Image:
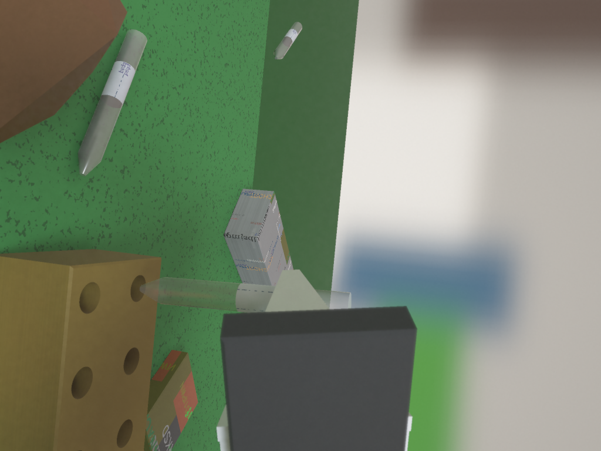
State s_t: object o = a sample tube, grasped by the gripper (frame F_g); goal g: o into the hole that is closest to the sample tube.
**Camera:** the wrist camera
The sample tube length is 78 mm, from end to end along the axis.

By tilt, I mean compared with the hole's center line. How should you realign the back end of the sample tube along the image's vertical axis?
Tilt it down
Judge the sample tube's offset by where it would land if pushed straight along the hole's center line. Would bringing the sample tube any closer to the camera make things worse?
No
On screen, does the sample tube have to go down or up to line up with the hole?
Down
